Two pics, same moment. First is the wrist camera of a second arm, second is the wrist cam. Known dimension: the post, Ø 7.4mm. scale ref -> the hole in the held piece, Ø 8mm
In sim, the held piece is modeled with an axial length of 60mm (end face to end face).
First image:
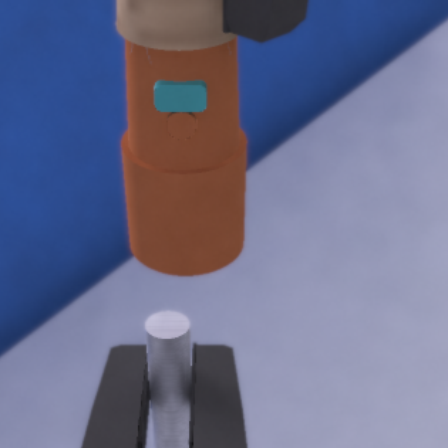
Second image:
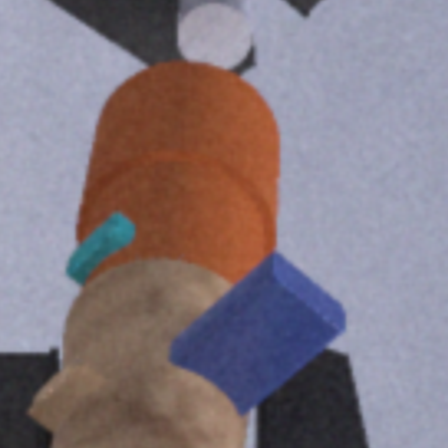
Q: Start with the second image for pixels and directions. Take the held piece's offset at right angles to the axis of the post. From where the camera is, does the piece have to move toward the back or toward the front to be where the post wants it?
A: front
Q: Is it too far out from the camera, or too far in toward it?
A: Too far out from the camera, 3 mm.
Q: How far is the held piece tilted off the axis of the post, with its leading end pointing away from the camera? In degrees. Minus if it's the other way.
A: +2
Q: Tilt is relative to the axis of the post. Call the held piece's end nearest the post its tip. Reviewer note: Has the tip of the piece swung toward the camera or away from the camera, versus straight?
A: The tip has swung 2° away from the camera.
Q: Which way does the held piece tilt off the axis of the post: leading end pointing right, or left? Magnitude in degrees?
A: Right, 2°
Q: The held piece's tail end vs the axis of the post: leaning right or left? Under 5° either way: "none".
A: none
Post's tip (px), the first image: (167, 324)
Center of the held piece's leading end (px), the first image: (187, 242)
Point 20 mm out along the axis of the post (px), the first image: (161, 218)
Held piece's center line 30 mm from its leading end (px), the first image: (181, 45)
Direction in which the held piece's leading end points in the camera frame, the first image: [0.00, 0.71, 0.71]
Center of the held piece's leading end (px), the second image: (187, 143)
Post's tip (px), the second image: (214, 37)
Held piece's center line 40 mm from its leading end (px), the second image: (156, 397)
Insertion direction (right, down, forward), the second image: [0.01, -0.60, 0.80]
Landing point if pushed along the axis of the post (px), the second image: (192, 63)
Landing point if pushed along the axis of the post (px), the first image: (189, 323)
